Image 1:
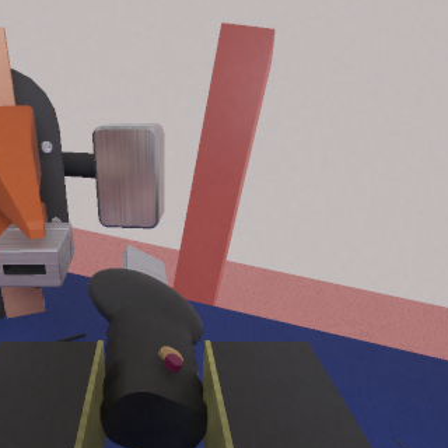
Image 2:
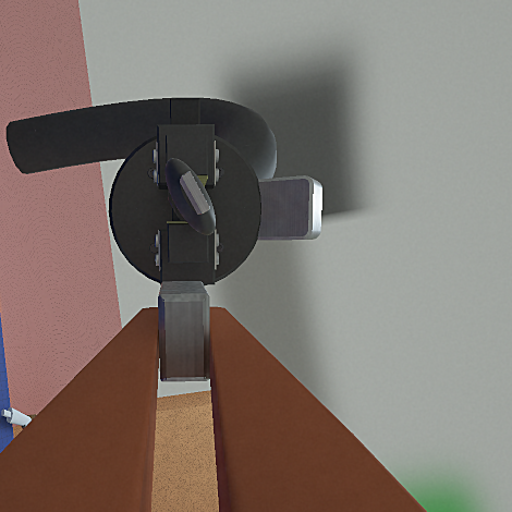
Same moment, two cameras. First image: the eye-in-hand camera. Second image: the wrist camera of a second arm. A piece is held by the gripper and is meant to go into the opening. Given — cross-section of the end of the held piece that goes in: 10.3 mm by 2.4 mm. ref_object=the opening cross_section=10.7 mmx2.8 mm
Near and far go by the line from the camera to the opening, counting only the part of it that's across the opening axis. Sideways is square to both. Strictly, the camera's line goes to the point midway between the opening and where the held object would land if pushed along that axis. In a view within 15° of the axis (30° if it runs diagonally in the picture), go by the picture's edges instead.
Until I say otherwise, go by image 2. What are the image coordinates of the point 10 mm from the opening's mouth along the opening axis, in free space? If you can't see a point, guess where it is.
(181, 309)

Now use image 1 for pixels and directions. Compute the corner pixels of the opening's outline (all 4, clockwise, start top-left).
(2, 264), (45, 264), (46, 274), (4, 275)

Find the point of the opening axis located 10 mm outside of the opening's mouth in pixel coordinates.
(13, 287)

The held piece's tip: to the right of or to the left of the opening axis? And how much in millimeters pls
right, 26.9 mm

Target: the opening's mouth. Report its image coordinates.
(24, 269)

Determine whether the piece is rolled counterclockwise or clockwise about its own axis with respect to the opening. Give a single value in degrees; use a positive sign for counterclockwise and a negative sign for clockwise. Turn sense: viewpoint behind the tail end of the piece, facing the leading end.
-29.0

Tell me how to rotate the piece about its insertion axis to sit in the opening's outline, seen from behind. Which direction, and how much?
Counterclockwise, 29.0 degrees

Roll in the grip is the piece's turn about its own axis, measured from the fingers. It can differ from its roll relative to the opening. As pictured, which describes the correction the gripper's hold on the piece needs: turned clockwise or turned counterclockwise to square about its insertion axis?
It needs to be turned counterclockwise.

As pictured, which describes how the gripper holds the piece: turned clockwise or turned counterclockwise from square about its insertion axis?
It's held turned clockwise from square.

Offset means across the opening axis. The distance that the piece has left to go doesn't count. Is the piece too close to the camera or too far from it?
Too close

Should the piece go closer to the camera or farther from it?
Farther

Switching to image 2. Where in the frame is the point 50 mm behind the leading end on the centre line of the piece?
(186, 200)

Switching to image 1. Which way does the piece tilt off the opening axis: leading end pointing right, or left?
left

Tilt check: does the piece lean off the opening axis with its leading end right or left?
left

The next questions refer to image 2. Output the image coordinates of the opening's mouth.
(182, 316)

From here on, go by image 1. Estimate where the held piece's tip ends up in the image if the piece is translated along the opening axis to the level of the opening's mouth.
(143, 254)

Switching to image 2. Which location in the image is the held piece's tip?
(196, 192)

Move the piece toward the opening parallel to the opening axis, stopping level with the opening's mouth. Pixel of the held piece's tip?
(196, 191)

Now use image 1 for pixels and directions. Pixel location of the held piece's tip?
(143, 257)

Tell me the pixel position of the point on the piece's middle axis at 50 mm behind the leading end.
(153, 394)
